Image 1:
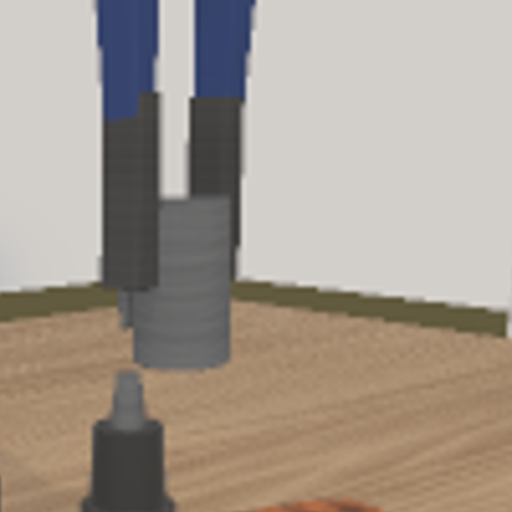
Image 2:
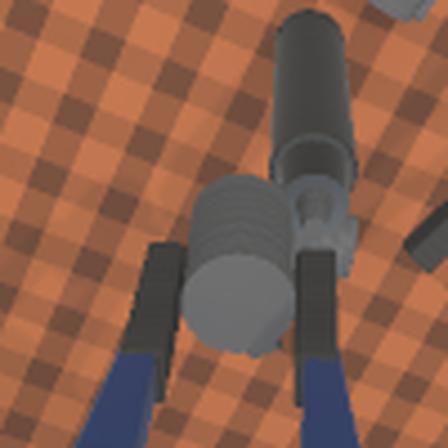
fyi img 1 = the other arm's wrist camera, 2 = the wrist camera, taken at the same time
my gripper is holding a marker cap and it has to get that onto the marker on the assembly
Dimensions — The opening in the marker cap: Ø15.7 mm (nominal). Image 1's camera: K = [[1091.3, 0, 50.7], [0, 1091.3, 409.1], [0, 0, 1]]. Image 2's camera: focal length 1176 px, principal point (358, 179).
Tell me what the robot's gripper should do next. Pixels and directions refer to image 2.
Move the marker cap 13.7 mm to the right and 1.8 mm away from the viewer. Then slide it straight on.
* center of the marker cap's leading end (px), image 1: (180, 360)
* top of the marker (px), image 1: (128, 372)
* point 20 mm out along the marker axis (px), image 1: (129, 264)
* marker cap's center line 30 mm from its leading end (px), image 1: (180, 203)
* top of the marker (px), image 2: (315, 228)
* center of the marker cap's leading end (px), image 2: (241, 218)
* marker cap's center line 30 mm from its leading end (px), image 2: (238, 302)
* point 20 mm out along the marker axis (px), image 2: (317, 282)
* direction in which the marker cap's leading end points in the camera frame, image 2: [-0.07, -0.42, 0.90]
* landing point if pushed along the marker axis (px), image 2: (241, 217)
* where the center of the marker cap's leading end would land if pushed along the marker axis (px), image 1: (180, 362)
